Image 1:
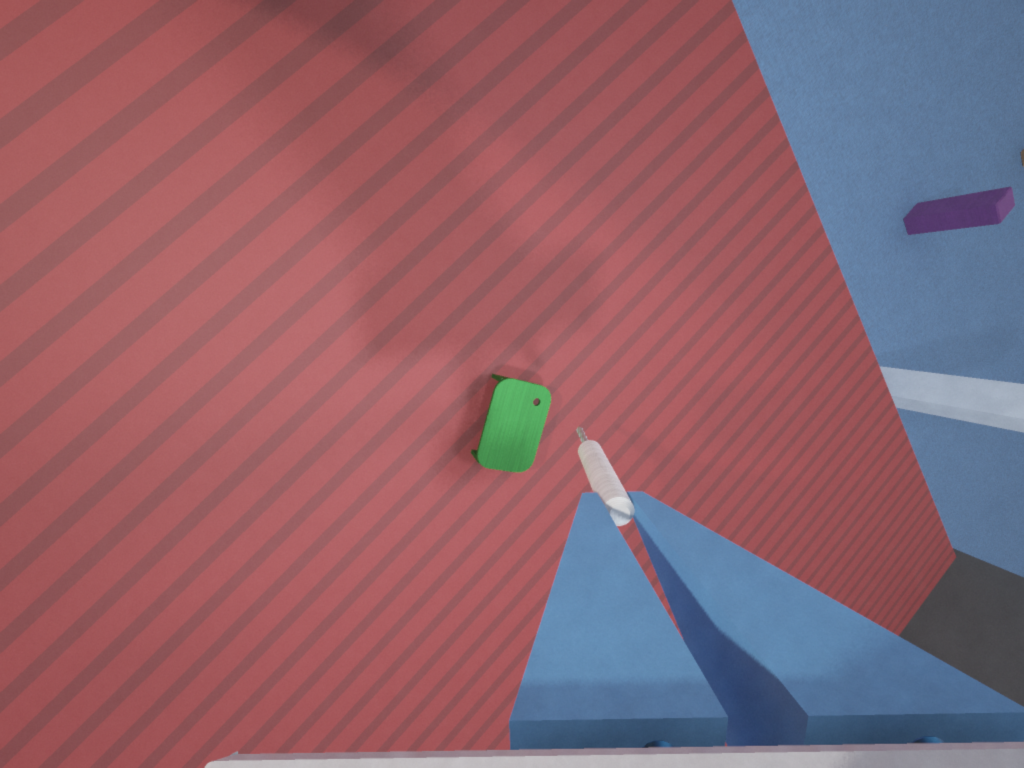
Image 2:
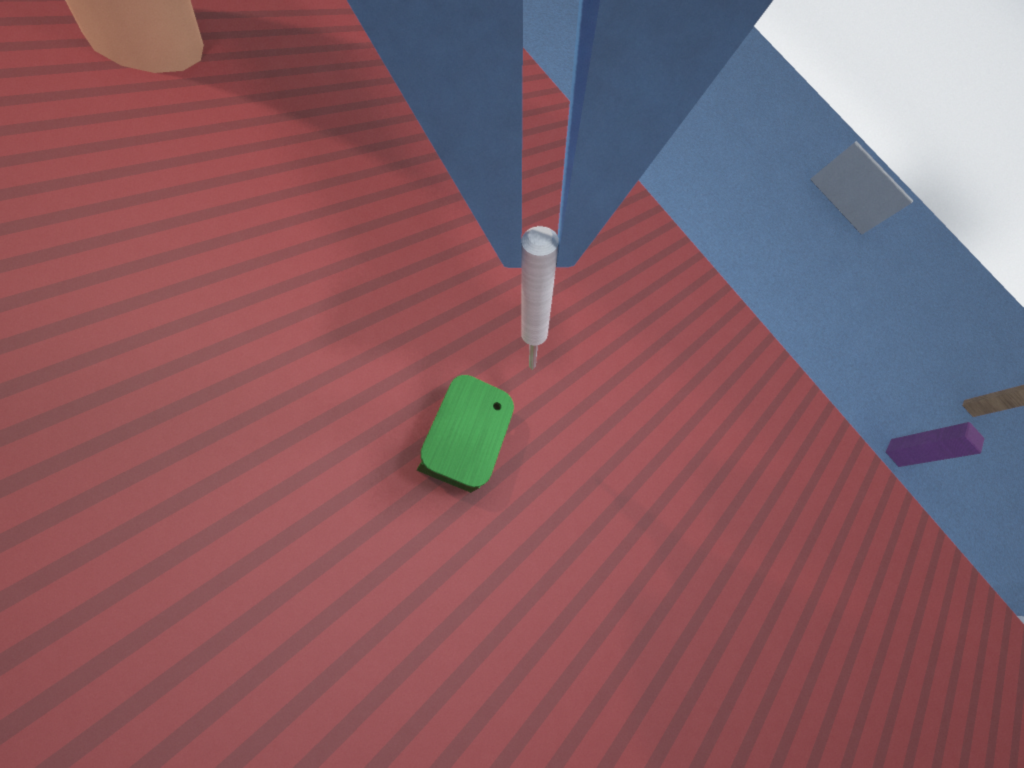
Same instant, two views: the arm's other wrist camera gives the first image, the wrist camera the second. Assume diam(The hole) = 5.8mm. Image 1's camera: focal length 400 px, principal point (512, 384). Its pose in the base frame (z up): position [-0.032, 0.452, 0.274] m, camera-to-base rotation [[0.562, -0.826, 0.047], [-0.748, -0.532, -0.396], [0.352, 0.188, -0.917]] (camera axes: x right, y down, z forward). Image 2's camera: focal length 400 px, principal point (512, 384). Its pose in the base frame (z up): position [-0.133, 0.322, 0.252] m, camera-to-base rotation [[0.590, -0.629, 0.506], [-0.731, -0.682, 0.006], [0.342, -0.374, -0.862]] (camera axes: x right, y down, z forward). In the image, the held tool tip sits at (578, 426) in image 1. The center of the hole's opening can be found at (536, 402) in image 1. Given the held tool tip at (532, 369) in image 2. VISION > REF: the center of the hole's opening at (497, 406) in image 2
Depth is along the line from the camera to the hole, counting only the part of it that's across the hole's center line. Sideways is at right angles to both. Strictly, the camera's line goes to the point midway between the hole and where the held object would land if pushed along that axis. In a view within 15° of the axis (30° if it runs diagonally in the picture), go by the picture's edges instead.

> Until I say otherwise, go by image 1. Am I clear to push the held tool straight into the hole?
No. Swing the held tool's rear end 12 degrees toward the top of the picture and 18 degrees further from the camera, pivoting on its tip. Shift the held tool 0.9 mm toward the top of the picture. Then guide it straight in.
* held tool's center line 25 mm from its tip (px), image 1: (585, 442)
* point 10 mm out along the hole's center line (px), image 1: (542, 405)
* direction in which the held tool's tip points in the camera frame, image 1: [0.01, -0.22, 0.98]
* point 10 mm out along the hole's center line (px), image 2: (502, 401)
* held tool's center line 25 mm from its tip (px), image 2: (533, 346)
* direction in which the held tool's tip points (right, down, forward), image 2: [0.02, 0.39, 0.92]
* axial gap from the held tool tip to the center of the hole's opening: 58.8 mm
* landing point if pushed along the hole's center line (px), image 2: (496, 407)
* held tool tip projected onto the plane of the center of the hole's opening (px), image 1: (536, 403)
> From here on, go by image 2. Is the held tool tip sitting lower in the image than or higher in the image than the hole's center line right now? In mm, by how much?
0.7 mm lower
